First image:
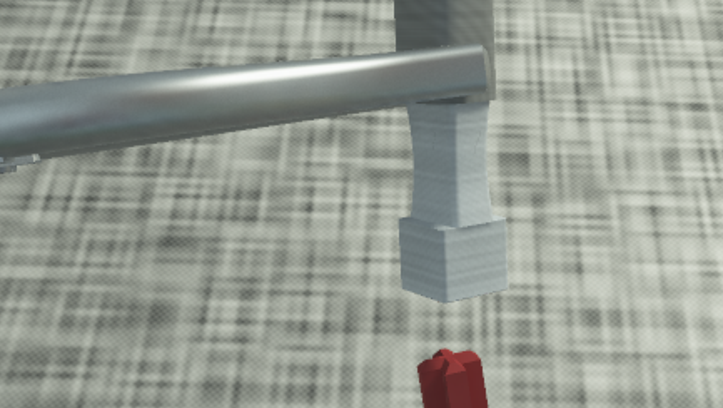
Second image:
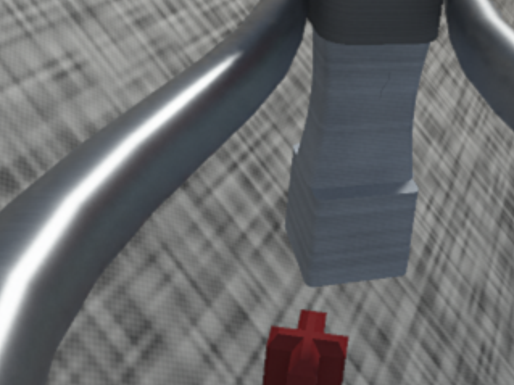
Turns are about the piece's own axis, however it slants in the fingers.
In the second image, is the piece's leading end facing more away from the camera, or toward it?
Away
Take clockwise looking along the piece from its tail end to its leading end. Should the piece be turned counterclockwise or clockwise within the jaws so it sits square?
Clockwise
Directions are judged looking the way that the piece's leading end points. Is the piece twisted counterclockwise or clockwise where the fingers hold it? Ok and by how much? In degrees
Counterclockwise, 19°
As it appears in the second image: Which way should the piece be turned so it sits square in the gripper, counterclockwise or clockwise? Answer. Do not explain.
Clockwise
